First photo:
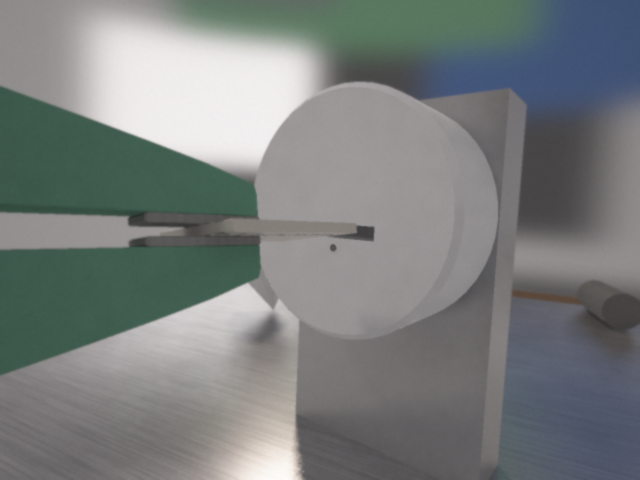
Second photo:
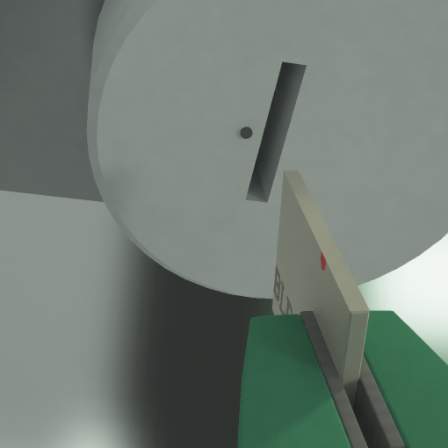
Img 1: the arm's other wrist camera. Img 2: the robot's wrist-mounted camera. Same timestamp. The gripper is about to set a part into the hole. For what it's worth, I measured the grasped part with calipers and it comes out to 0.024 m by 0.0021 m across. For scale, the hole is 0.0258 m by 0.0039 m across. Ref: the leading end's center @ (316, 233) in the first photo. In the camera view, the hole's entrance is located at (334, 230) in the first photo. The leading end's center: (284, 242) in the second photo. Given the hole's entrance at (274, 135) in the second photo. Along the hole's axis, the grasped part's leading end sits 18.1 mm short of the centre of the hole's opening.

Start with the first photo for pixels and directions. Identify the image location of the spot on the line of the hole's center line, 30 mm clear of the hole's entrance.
(254, 232)
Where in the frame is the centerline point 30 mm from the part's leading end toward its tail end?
(201, 232)
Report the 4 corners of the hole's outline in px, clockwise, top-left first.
(299, 221), (374, 226), (373, 241), (299, 234)
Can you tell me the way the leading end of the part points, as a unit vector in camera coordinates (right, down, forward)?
[0.67, -0.01, 0.74]
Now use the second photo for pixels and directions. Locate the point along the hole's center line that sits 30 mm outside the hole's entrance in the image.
(314, 247)
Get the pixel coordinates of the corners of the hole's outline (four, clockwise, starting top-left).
(282, 61), (306, 65), (267, 202), (245, 199)
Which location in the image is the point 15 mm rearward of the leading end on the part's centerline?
(309, 304)
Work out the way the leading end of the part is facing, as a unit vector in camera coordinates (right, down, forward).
[-0.07, -0.45, 0.89]
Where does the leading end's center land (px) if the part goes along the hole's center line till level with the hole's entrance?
(264, 177)
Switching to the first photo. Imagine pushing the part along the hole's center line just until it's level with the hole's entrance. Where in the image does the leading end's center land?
(358, 231)
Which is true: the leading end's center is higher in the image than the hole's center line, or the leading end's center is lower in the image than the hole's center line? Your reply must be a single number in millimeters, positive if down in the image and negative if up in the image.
0.4
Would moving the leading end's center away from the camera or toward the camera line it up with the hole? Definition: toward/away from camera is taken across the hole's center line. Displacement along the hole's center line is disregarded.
Away
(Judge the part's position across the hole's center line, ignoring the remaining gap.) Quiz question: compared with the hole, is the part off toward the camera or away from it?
Toward it
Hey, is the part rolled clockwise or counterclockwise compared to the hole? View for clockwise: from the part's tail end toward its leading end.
Counterclockwise
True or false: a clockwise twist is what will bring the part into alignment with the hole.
True
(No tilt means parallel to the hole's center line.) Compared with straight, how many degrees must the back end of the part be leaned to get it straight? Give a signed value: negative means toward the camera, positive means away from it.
-4°
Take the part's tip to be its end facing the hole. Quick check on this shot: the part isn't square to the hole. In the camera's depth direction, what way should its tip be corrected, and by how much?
Away from the camera, 4°
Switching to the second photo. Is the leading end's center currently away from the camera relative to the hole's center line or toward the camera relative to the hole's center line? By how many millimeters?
Away, 7.1 mm
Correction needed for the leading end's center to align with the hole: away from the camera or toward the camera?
Toward
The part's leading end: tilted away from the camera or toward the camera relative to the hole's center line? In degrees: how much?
Away, 3°
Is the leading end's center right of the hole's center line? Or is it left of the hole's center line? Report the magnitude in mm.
Left, 3.6 mm
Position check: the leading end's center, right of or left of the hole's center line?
Left
